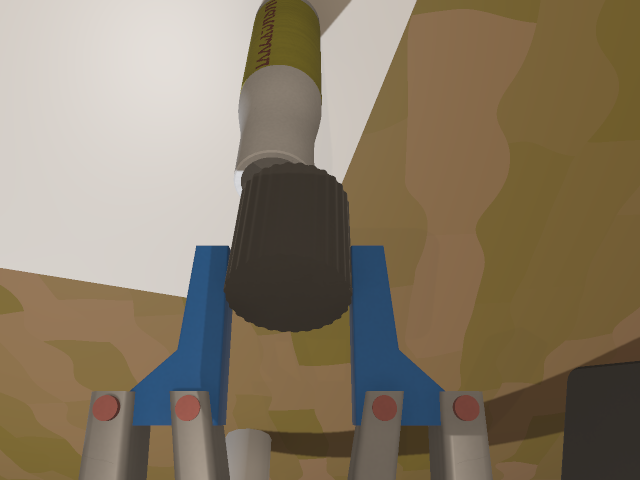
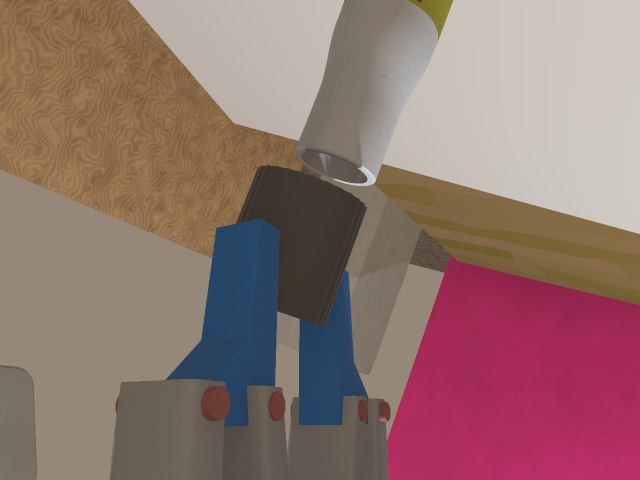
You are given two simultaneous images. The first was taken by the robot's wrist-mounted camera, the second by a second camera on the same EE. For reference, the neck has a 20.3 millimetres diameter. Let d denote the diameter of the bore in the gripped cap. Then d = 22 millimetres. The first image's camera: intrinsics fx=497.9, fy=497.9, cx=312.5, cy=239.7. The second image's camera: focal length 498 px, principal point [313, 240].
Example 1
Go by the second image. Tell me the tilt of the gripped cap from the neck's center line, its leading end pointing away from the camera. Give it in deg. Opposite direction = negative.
-1

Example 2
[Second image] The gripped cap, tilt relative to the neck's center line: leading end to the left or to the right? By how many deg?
left, 1 deg

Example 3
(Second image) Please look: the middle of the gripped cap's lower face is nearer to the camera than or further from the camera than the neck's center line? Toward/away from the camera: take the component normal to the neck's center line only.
nearer

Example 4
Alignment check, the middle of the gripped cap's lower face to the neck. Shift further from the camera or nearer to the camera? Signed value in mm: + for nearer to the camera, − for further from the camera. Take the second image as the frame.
-4

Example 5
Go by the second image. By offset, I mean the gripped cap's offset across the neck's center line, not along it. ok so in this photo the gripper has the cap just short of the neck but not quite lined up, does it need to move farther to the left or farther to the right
farther to the right
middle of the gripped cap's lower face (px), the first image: [294, 205]
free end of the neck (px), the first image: [274, 184]
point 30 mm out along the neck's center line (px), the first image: [266, 276]
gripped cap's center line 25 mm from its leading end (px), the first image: [288, 287]
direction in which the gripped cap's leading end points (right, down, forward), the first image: [0.02, -0.72, 0.69]
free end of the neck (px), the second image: [334, 168]
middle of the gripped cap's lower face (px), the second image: [311, 190]
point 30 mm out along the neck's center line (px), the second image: [287, 287]
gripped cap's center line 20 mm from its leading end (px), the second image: [280, 273]
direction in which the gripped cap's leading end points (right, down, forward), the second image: [0.34, -0.93, 0.12]
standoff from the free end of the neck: 8 mm
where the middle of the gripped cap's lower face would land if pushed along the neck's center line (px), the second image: [324, 158]
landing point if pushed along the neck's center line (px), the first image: [295, 184]
